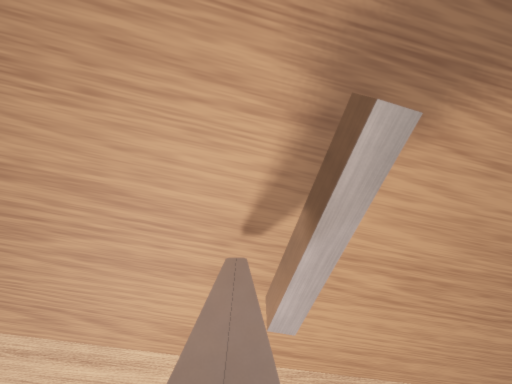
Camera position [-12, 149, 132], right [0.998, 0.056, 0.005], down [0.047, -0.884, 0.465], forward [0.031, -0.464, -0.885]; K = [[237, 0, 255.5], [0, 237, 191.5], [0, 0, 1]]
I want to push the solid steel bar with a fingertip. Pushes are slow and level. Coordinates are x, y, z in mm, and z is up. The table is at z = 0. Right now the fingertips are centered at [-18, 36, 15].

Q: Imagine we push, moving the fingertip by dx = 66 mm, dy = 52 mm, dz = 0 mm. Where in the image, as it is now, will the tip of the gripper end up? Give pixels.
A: [355, 195]

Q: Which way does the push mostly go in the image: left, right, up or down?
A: right

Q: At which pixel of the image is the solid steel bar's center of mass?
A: [318, 234]

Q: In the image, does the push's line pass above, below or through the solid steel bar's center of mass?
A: Above it

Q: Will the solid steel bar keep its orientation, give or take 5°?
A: No.
